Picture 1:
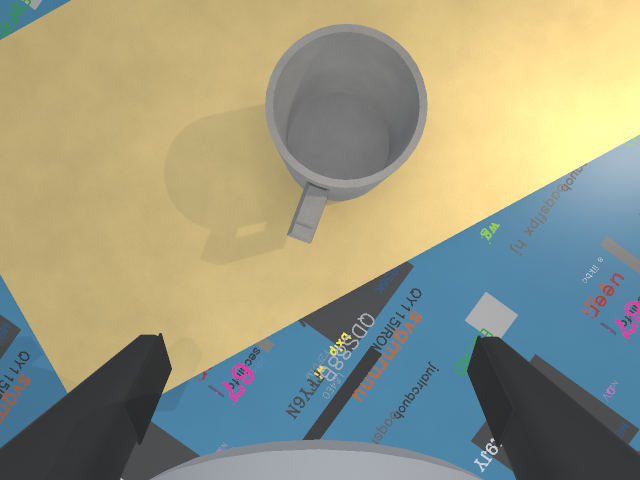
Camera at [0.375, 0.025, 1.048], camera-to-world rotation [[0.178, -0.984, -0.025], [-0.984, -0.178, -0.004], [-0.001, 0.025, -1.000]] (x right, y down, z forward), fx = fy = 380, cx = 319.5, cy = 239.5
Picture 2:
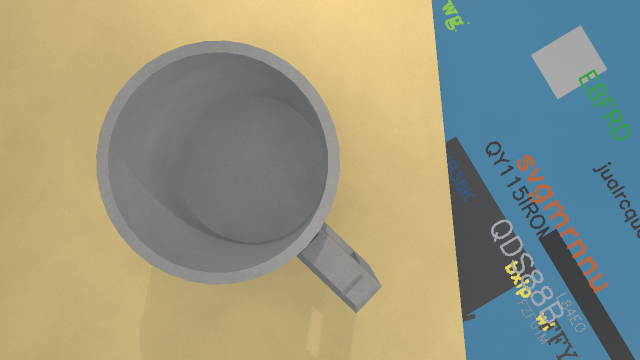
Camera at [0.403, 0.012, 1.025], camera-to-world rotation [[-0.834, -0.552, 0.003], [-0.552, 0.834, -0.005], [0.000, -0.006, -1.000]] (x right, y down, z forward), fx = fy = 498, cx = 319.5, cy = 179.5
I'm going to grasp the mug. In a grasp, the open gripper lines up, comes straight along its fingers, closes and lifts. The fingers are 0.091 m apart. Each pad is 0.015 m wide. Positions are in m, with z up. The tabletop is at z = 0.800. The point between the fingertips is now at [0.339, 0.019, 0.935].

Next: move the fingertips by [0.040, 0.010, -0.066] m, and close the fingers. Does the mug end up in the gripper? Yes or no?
No

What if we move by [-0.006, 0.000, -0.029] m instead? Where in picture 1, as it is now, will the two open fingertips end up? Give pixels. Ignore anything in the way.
[196, 341] and [437, 343]

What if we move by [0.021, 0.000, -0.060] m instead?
[228, 264] and [427, 266]

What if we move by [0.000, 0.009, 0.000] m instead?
[137, 346] and [442, 348]

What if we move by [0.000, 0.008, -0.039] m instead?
[187, 316] and [414, 317]

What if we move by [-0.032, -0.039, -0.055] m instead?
[290, 398] and [494, 399]

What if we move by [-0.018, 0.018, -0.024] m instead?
[137, 368] and [386, 369]
